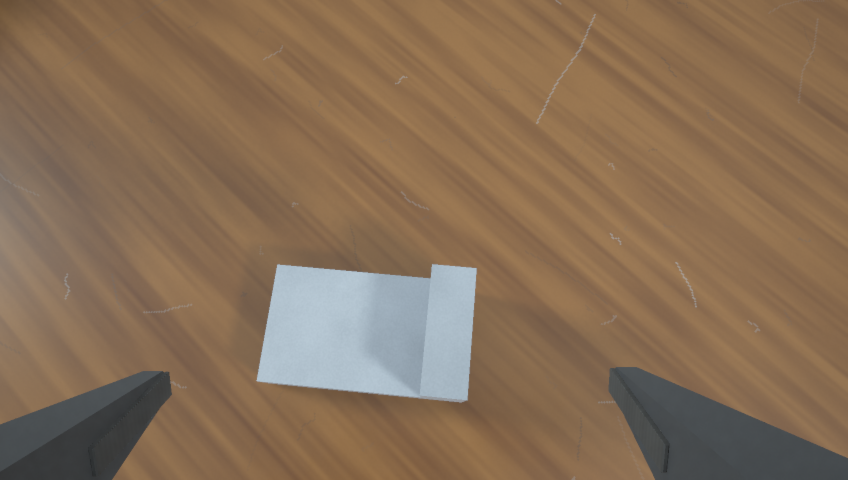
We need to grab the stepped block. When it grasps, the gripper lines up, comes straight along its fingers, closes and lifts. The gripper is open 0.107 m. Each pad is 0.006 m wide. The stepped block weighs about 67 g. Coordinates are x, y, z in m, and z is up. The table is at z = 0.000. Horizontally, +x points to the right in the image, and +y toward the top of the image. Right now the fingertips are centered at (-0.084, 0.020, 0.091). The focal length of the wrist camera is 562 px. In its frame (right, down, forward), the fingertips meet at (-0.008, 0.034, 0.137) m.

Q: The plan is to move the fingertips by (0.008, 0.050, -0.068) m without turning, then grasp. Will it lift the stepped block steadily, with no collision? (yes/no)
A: yes

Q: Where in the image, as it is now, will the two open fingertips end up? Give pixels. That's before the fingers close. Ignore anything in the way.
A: (285, 259) and (562, 256)
